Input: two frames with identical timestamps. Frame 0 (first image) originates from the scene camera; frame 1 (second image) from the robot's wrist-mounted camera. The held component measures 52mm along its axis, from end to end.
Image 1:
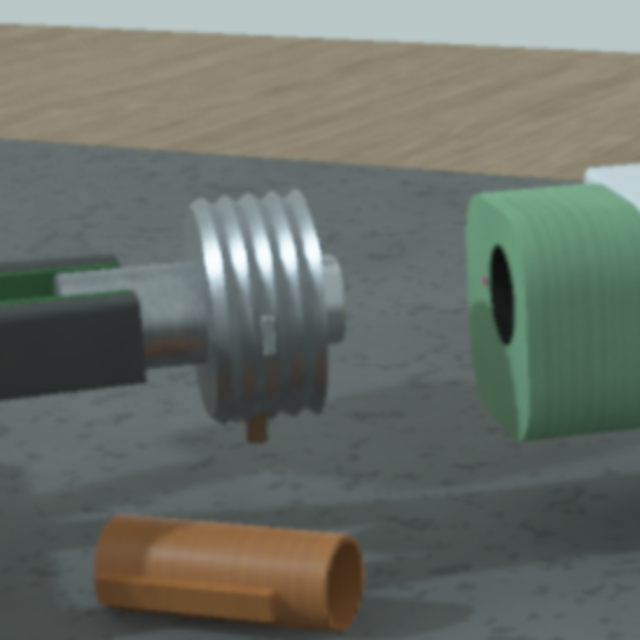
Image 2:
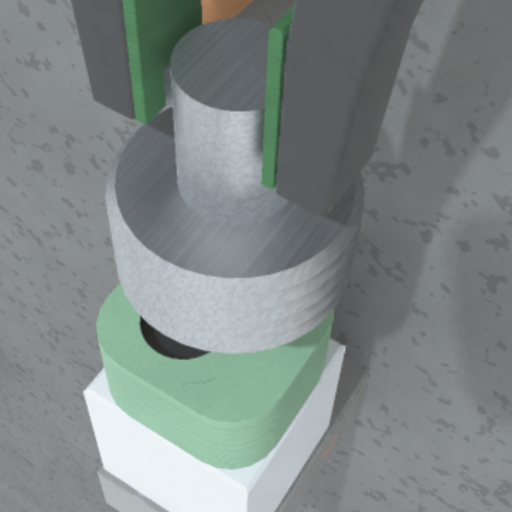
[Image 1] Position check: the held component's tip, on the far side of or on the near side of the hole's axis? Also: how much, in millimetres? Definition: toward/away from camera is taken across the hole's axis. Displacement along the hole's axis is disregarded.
Far side, 11.9 mm
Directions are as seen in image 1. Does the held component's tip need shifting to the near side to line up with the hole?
Yes
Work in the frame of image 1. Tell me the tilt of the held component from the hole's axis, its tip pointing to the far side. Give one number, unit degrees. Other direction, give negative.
0
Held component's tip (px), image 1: (337, 299)
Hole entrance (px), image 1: (502, 294)
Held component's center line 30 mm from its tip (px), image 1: (178, 314)
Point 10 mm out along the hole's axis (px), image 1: (449, 300)
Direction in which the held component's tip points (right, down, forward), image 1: [0.97, -0.11, 0.23]
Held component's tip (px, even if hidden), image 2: (235, 267)
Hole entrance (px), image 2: (184, 319)
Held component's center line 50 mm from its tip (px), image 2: (238, 70)
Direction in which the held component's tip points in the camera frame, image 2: [-0.06, 0.62, 0.78]
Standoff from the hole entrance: 29.0 mm
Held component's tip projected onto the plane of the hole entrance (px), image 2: (233, 344)
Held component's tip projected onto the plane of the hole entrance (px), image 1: (486, 284)
